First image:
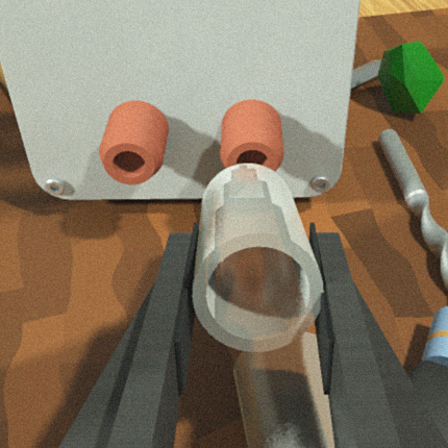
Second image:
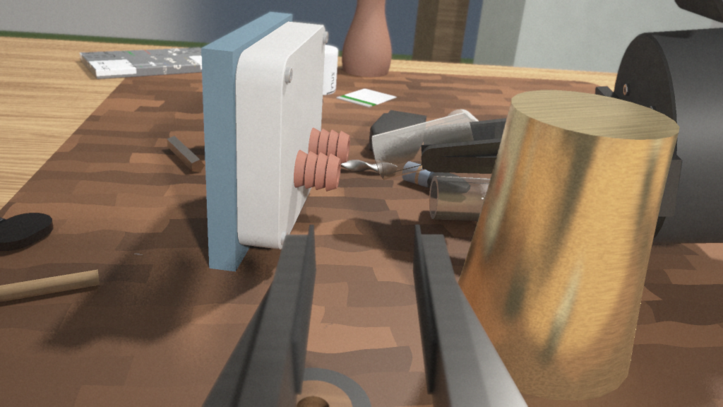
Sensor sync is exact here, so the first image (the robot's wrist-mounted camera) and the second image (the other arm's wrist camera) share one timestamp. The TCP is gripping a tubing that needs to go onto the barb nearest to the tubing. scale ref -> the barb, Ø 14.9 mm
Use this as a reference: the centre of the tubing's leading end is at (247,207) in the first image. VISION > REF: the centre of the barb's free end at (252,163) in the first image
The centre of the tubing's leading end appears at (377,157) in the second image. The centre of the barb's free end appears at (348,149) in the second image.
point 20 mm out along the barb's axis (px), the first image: (253,221)
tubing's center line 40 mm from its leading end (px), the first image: (257,292)
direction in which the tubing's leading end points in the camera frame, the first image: [-0.05, -0.30, 0.95]
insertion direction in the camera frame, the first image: [-0.02, -0.63, 0.78]
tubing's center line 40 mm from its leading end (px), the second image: (470,134)
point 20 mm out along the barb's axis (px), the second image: (394,154)
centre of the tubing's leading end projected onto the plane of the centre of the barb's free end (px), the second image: (347,154)
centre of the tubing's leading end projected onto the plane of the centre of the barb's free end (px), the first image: (247,170)
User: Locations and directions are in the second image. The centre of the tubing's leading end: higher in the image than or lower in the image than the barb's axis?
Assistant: lower
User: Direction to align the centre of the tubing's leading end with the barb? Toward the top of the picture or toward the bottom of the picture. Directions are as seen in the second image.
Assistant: up
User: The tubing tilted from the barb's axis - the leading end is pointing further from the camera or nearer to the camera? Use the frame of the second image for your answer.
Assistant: further
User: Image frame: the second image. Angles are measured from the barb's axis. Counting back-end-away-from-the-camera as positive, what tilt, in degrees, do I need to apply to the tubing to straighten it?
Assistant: 6 degrees
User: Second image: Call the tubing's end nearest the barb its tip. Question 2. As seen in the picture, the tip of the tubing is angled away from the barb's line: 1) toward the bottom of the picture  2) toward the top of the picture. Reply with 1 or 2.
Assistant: 1
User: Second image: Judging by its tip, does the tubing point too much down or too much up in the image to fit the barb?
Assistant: down
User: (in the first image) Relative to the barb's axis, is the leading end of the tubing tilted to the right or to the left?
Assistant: left
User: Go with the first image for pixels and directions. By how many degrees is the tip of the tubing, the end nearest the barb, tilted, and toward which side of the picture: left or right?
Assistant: 2° to the left
